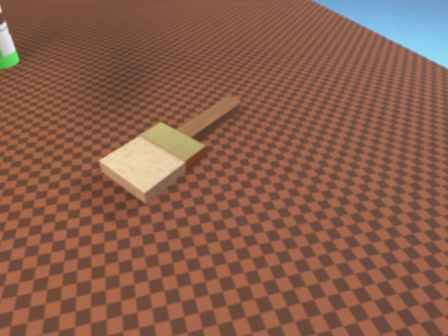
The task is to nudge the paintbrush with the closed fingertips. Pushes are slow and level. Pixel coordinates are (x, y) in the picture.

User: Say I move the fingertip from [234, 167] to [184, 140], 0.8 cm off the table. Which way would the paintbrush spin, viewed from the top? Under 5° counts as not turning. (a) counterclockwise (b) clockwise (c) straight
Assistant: a
